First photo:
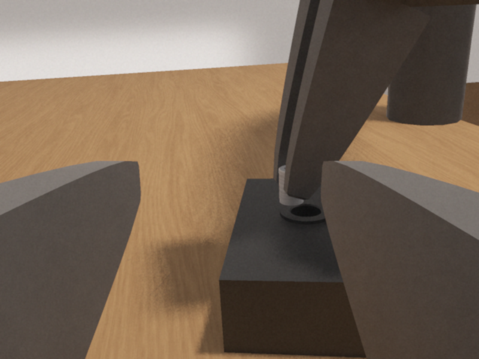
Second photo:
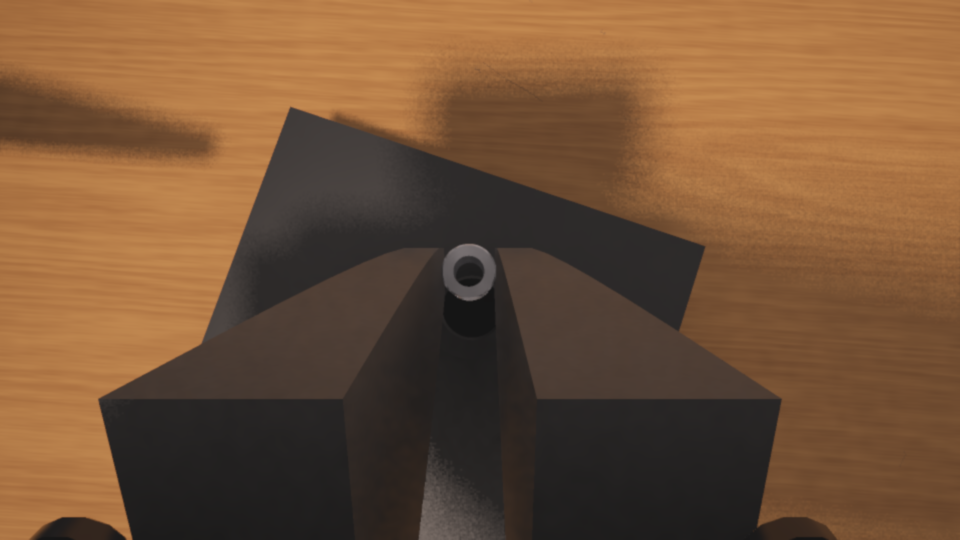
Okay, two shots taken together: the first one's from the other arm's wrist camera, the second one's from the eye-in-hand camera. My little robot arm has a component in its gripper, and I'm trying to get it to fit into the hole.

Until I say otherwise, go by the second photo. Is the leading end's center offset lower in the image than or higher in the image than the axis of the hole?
higher

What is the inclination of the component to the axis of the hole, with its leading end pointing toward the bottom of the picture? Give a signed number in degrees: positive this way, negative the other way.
0

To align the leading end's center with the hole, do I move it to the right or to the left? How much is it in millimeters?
0.4 mm right

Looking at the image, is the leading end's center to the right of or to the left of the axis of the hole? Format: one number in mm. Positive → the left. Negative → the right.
0.4

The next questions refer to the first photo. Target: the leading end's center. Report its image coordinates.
(291, 200)

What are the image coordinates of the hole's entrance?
(305, 210)

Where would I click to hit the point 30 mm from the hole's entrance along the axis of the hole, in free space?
(306, 145)

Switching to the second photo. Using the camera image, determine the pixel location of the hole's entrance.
(471, 307)

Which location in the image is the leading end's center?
(469, 276)

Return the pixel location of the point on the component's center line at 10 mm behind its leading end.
(469, 273)

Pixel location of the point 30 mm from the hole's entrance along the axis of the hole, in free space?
(470, 307)

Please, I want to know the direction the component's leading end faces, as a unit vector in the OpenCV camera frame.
[-0.01, 0.07, 1.00]

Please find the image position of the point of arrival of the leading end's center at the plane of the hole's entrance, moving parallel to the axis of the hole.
(470, 277)

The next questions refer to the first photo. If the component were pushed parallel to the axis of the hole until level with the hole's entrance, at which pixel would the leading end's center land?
(291, 212)
